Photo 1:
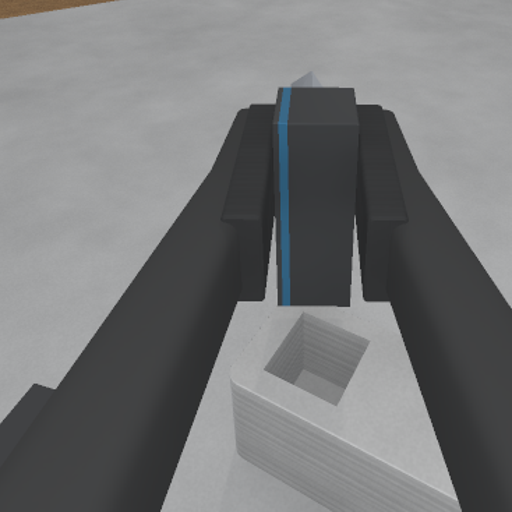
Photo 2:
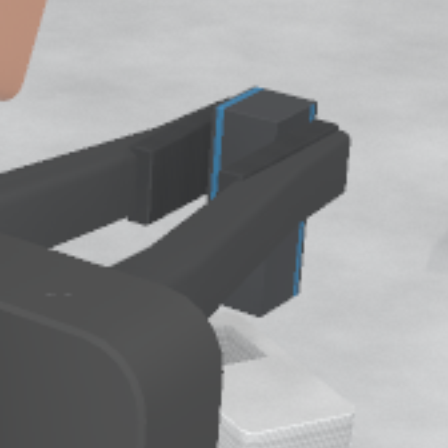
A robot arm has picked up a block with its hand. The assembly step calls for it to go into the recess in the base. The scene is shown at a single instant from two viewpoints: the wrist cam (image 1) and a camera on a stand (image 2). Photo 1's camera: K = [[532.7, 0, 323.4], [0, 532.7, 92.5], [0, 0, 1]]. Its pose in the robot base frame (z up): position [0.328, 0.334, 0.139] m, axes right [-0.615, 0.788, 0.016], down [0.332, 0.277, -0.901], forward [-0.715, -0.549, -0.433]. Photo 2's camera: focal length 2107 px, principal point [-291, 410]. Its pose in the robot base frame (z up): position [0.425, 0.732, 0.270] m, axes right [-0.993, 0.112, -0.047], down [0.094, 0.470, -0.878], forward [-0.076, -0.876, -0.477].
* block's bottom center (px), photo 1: [314, 280]
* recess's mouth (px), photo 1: [318, 354]
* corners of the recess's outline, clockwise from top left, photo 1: [303, 311], [370, 340], [336, 406], [263, 369]
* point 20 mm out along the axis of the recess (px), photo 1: [319, 293]
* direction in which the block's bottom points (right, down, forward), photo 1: [-0.02, 0.90, 0.43]
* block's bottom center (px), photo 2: [249, 296]
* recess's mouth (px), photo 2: [214, 347]
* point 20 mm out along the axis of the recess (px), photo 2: [220, 274]
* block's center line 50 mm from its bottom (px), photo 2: [265, 109]
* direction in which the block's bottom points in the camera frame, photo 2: [0.05, 0.88, 0.48]
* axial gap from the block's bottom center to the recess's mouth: 7 mm
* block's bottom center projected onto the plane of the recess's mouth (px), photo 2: [247, 323]
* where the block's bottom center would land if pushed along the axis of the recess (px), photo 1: [314, 301]
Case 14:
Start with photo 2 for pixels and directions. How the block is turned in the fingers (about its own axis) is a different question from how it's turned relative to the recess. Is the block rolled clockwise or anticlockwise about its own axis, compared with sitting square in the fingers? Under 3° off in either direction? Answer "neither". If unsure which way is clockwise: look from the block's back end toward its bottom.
neither
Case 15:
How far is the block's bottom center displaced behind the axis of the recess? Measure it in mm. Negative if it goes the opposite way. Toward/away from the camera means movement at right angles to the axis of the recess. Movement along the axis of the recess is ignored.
15
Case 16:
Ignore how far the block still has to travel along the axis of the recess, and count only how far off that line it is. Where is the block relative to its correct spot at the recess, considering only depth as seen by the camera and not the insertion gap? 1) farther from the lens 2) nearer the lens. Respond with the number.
1
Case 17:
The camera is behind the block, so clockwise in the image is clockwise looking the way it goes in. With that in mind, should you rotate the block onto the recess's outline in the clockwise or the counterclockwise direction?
Rotate it in the clockwise direction.
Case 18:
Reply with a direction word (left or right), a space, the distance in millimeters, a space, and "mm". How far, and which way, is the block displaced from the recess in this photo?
right 7 mm
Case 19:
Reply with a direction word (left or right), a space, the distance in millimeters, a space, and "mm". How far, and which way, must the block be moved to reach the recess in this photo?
left 7 mm
